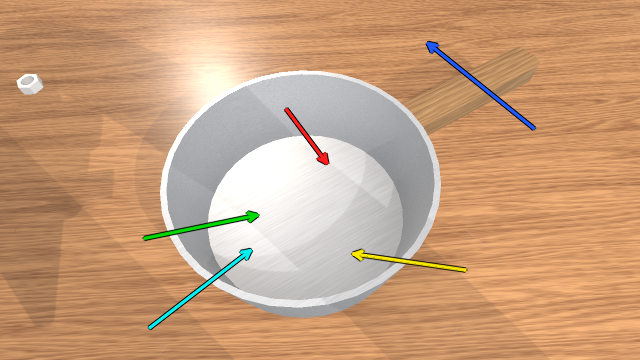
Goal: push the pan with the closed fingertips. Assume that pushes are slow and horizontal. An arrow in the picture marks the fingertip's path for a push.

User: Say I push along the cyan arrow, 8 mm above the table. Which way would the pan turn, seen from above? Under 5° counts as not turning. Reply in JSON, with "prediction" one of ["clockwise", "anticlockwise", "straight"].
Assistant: {"prediction": "straight"}
